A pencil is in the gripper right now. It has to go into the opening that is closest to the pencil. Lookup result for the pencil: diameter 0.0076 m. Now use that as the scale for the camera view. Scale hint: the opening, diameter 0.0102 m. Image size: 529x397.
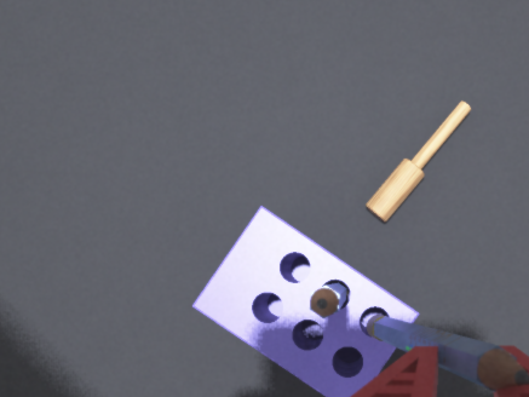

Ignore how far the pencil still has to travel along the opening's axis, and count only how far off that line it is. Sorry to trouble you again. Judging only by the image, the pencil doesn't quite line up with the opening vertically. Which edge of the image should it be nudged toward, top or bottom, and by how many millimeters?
Top, 1 mm

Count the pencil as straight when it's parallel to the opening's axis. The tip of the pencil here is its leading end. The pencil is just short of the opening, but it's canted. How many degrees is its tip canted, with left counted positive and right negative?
+8°

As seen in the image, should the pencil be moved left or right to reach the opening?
Left
